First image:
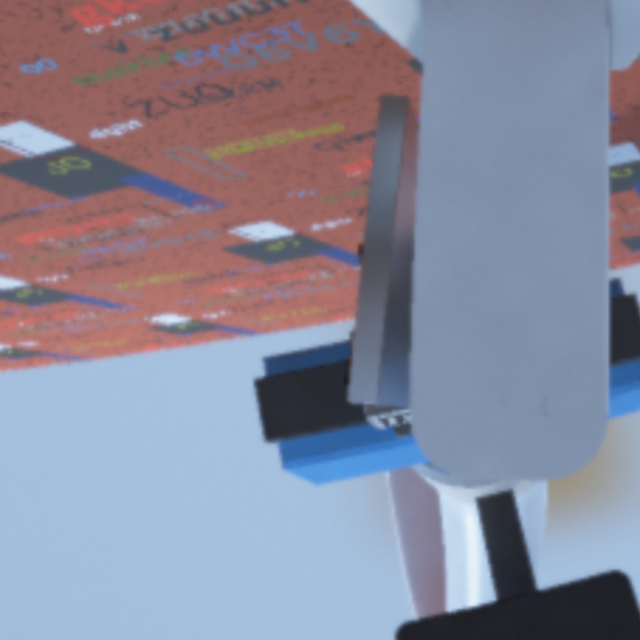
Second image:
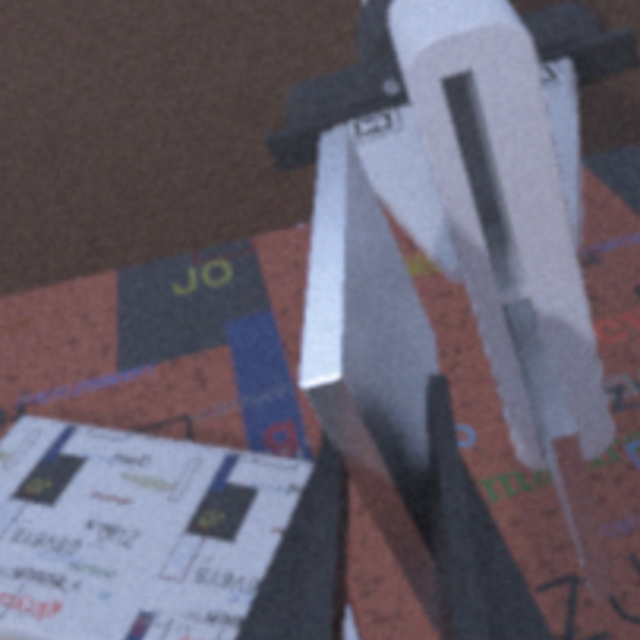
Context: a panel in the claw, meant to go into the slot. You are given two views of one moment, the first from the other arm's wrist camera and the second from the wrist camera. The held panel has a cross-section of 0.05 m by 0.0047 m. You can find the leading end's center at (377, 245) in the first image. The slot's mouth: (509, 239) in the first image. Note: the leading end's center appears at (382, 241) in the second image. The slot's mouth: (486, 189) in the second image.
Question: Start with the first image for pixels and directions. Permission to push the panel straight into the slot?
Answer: Not yet. Swing the panel's tail end 4° to the right, pivoting on its leading end. Turn it 3° clockwise, as seen from its tail end. Move the panel 21.5 mm to the right. Then slide it straight in.
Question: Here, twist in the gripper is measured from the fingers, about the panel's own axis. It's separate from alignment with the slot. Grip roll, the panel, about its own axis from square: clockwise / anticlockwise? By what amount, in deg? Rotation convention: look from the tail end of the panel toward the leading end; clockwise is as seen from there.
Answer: 18° anticlockwise
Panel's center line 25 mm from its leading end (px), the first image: (396, 267)
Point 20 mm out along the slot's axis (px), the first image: (520, 257)
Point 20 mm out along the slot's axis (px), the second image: (511, 253)
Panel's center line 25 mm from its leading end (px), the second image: (385, 337)
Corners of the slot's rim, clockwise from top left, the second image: (439, 78), (472, 68), (527, 284), (498, 292)
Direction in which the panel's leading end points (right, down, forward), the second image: [-0.02, -0.48, 0.88]
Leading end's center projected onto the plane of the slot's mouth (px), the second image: (378, 219)
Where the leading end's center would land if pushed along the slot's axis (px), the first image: (367, 238)
